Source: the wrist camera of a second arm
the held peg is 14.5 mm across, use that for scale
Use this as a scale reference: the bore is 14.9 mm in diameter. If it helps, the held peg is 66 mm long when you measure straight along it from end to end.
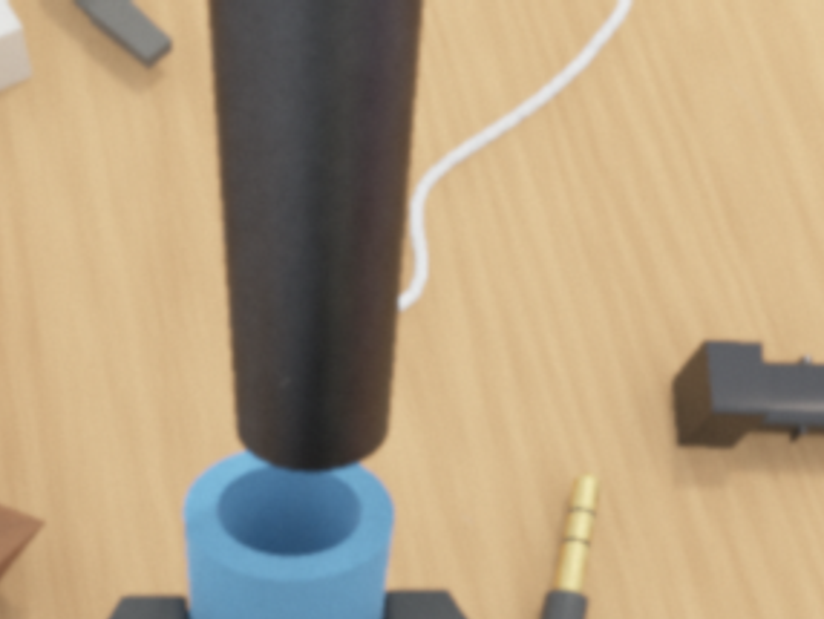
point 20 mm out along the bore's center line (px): (294, 324)
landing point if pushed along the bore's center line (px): (307, 514)
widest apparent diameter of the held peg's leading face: 154 px
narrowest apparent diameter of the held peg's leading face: 93 px
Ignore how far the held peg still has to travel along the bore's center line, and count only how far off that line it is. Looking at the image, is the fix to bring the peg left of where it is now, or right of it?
The fix is to bring it left.
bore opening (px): (289, 508)
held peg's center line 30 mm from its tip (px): (314, 58)
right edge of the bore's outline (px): (361, 511)
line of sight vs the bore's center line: 51.4°
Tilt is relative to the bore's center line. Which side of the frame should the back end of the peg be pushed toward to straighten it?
Right
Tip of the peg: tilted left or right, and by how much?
Right by 2.1°
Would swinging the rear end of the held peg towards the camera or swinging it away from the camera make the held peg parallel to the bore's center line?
away
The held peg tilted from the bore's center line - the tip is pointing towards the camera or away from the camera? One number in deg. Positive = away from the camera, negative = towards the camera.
+1.8
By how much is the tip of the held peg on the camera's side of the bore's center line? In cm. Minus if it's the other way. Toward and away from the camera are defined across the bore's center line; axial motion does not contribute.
+0.09
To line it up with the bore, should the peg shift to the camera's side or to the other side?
the other side
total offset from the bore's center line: 0.21 cm
